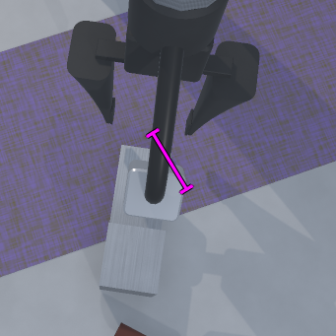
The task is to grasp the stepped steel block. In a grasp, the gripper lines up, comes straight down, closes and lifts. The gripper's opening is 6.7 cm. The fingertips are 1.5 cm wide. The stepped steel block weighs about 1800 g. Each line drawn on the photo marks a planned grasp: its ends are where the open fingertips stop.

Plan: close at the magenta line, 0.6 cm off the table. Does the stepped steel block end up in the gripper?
No.
